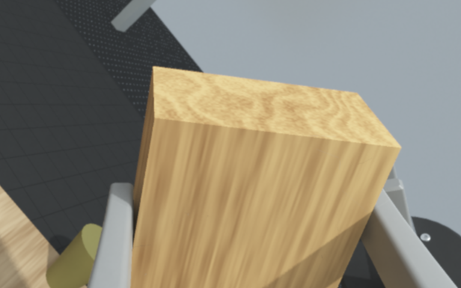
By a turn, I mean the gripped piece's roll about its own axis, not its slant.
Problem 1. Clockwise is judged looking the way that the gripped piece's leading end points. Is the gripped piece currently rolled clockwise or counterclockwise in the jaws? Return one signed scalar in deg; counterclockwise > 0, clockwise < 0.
-8
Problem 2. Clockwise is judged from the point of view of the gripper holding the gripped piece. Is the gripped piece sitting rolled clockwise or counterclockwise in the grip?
Clockwise
